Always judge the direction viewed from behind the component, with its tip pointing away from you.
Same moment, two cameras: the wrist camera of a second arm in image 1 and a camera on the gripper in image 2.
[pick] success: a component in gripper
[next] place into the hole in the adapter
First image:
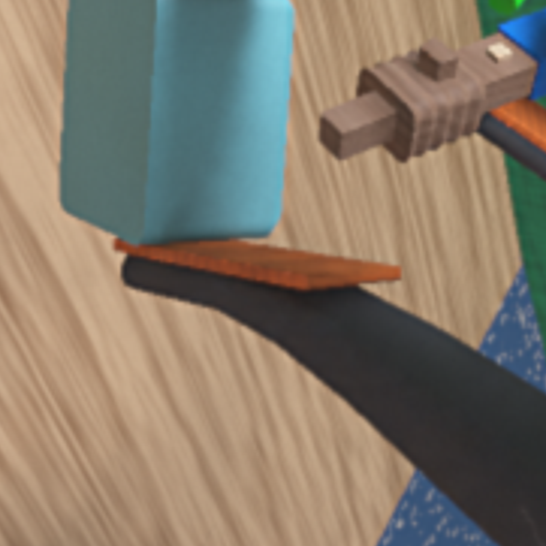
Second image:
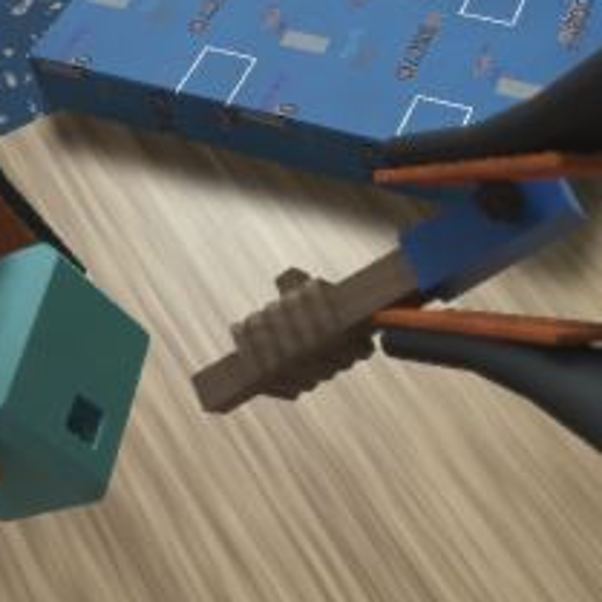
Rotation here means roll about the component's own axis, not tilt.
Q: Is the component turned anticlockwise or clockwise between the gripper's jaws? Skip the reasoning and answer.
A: Clockwise
